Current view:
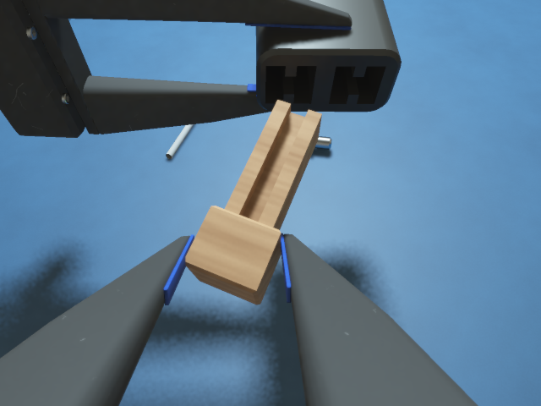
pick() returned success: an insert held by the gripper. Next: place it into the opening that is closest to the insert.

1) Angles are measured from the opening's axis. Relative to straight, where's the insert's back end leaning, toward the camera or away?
It's leaning away from the camera.
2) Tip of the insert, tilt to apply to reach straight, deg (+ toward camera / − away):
-8°
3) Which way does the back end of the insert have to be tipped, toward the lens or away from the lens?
Toward the lens
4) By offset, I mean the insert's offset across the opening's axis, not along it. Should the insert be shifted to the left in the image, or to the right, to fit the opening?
It should be shifted to the left.
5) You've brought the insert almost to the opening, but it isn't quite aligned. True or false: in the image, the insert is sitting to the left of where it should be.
False
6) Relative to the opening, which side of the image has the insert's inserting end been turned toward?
Right
